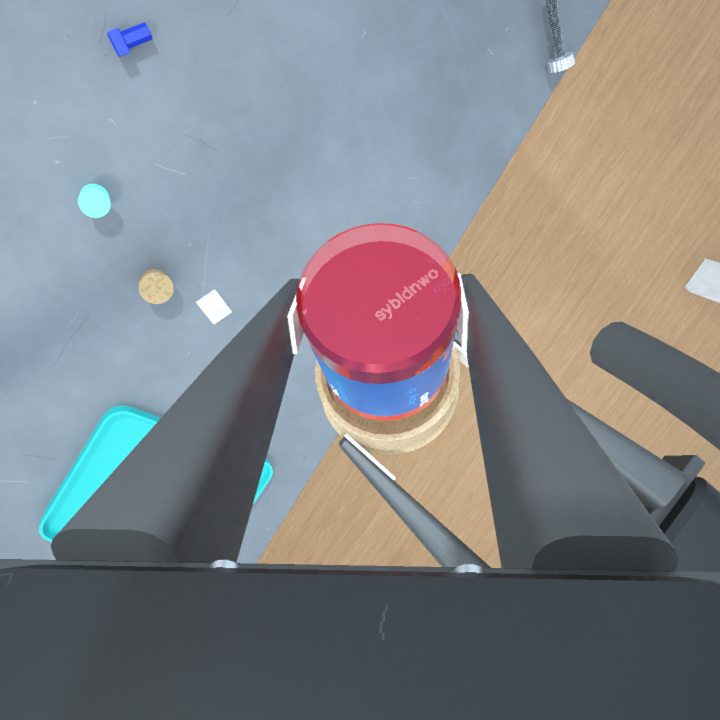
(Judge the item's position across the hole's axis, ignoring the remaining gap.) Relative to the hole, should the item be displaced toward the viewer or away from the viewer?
Away from the viewer

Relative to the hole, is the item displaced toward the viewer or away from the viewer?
Toward the viewer
